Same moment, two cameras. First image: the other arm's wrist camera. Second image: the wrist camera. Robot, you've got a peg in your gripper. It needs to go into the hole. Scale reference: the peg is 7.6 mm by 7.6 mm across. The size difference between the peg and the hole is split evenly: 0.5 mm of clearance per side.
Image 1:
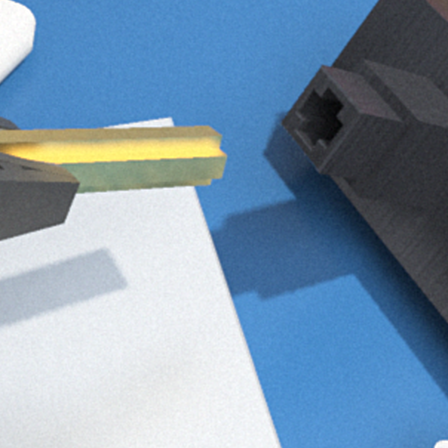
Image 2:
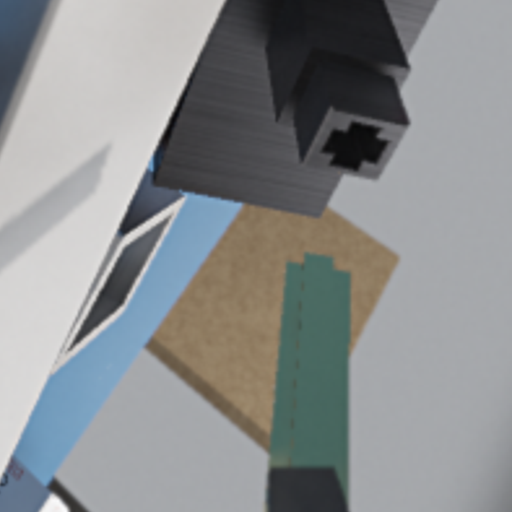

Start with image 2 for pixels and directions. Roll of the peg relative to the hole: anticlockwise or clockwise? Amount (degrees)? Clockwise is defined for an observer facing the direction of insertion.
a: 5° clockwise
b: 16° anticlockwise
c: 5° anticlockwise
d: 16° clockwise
b
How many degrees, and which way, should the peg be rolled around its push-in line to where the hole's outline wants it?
16° clockwise.
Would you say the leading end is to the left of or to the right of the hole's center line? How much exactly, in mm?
Left, 8.5 mm
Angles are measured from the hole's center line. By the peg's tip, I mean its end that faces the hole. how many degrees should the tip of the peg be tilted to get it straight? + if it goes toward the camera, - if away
+5°
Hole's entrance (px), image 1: (319, 118)
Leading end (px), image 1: (209, 155)
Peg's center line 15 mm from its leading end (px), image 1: (118, 159)
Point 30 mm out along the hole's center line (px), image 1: (173, 85)
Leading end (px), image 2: (316, 276)
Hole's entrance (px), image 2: (355, 146)
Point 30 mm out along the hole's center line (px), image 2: (409, 351)
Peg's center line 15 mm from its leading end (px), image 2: (311, 397)
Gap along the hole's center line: 19.9 mm
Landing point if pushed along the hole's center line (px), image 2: (295, 153)
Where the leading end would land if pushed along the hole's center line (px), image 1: (302, 170)
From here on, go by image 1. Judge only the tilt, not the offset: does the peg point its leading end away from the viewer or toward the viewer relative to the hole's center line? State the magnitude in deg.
Toward, 6°
